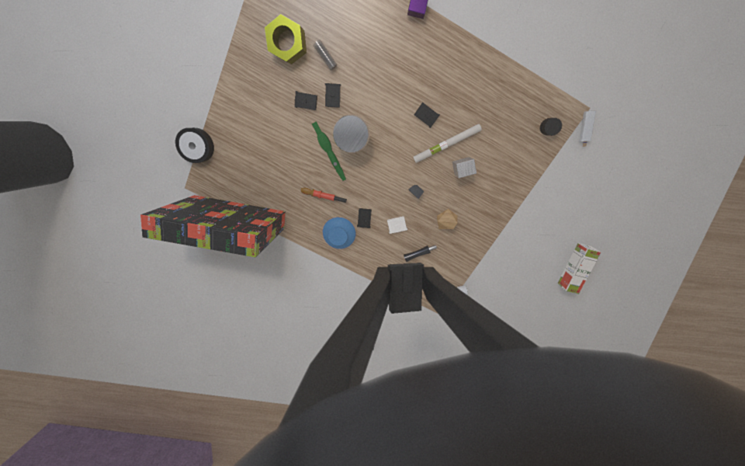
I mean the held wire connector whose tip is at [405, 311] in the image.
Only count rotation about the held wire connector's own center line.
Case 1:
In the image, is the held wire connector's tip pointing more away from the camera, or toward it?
away
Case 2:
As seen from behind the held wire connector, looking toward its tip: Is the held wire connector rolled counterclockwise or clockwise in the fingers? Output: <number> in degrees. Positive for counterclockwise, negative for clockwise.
14
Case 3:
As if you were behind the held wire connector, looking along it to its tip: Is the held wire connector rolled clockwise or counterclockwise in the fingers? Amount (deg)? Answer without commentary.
counterclockwise, 14°
